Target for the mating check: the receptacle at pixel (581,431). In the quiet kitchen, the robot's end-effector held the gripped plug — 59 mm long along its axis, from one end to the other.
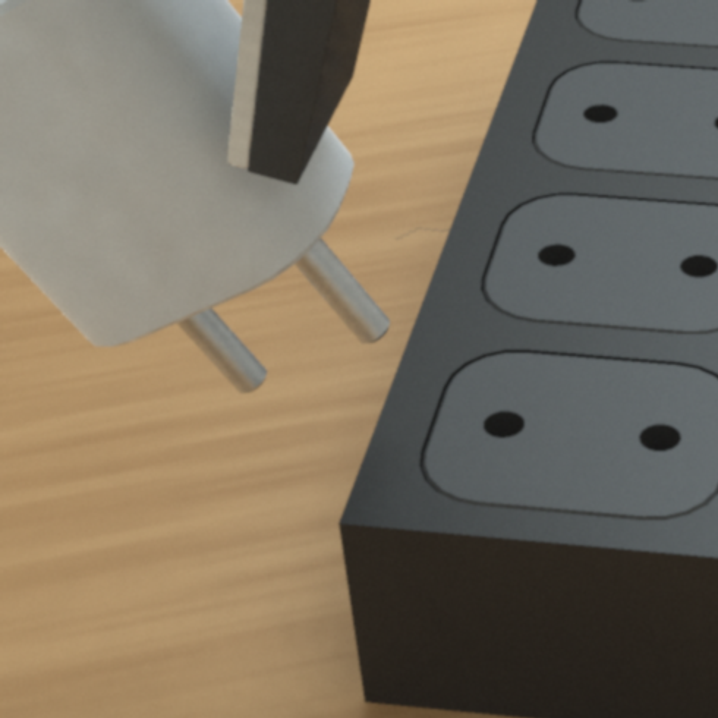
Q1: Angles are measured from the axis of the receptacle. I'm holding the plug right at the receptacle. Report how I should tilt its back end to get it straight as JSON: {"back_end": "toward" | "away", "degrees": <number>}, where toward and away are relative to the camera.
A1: {"back_end": "toward", "degrees": 7}
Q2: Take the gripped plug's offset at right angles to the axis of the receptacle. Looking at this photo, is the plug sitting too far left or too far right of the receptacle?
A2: It's sitting too far left.
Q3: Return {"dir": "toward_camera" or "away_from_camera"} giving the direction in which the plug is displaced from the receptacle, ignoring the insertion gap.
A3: {"dir": "away_from_camera"}
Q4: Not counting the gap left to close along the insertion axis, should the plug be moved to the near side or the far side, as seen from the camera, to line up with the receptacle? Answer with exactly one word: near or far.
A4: near
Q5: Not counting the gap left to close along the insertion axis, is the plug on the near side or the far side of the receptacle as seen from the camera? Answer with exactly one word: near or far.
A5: far
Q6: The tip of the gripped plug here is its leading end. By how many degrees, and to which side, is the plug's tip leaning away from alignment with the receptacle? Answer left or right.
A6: 30 degrees, right
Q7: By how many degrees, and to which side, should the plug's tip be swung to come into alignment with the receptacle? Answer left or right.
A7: 30 degrees, left
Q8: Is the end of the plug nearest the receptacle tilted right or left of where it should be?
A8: right
